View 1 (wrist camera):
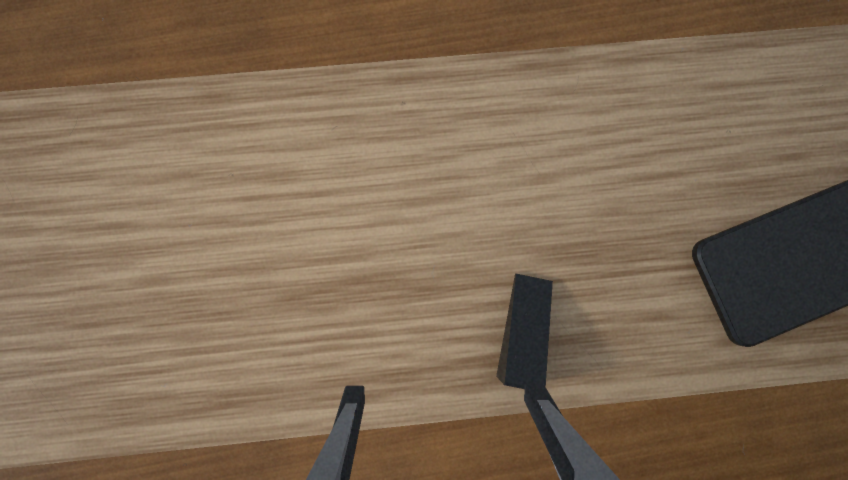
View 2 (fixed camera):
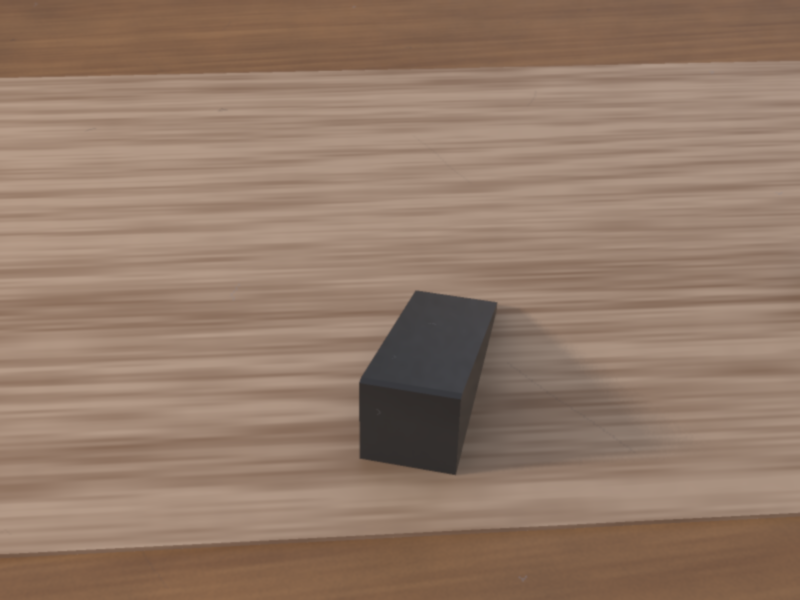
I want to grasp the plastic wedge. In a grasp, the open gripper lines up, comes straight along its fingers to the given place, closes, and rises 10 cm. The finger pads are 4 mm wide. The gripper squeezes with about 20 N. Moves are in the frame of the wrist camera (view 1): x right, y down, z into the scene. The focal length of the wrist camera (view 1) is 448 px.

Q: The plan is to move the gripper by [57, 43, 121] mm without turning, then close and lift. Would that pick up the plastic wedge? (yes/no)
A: no

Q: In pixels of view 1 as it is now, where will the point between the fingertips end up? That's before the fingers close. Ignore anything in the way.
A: [530, 396]

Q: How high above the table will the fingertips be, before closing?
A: 5 mm

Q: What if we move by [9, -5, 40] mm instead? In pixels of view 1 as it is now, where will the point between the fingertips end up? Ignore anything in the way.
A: [461, 347]

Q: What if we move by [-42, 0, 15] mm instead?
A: [326, 378]

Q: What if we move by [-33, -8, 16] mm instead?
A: [352, 357]

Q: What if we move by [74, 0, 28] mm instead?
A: [630, 368]

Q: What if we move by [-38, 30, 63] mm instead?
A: [356, 410]

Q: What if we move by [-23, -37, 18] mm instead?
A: [380, 275]

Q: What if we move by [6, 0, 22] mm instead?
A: [458, 373]
